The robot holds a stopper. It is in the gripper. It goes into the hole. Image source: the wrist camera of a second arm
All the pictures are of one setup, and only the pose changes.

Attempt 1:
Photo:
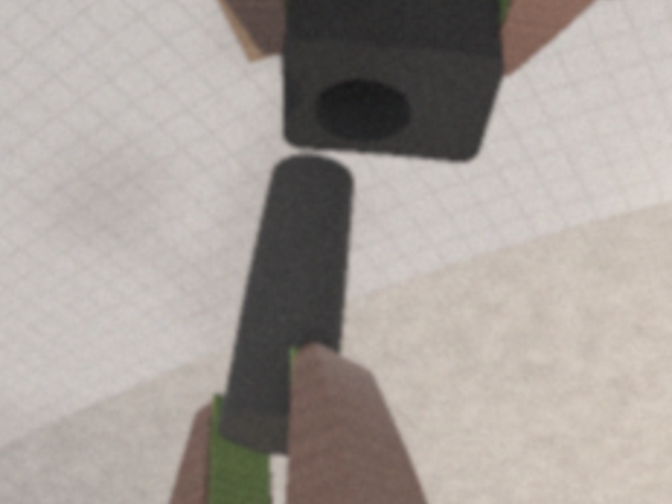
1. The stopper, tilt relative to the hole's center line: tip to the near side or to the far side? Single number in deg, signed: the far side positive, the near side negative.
1
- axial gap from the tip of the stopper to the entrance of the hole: 9.4 mm

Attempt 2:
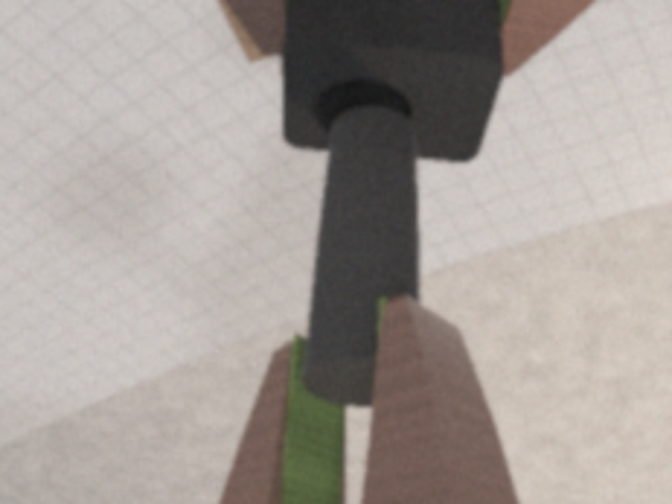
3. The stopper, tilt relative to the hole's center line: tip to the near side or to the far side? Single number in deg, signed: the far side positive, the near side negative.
1
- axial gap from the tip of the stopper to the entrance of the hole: 2.7 mm

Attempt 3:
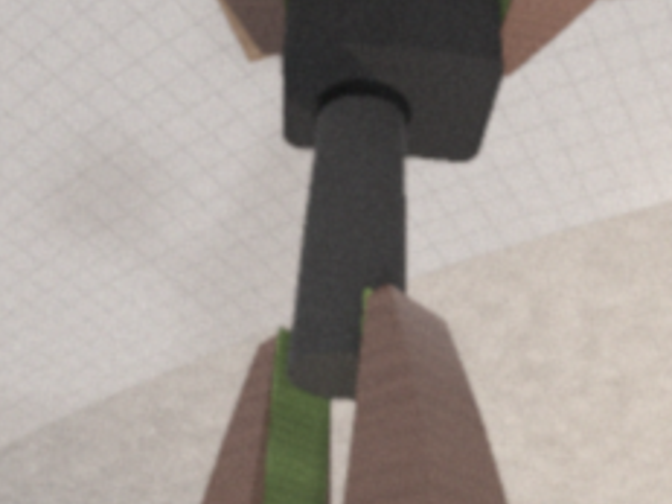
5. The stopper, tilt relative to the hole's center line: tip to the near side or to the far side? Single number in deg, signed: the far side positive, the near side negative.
0
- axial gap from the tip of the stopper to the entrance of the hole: 2.7 mm

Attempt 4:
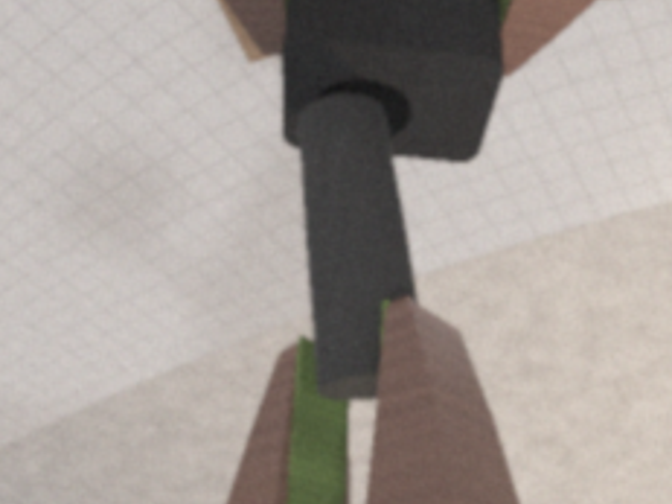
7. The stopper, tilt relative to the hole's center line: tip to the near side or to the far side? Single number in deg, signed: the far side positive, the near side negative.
-10
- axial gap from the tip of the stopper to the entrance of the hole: 2.0 mm
